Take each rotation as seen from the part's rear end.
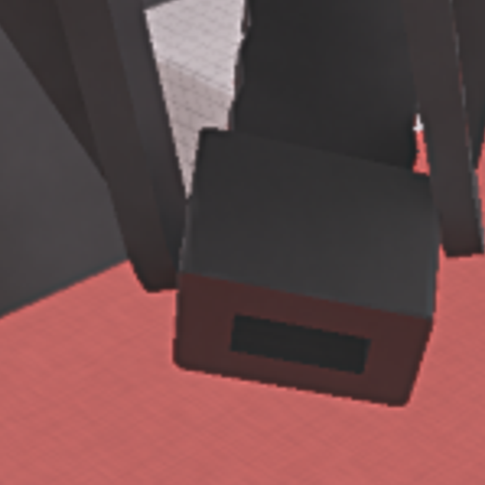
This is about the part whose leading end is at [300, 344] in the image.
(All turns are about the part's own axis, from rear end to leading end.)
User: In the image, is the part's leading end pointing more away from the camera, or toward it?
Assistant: toward
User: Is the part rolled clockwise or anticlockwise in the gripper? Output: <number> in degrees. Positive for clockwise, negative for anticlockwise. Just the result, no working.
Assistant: -19
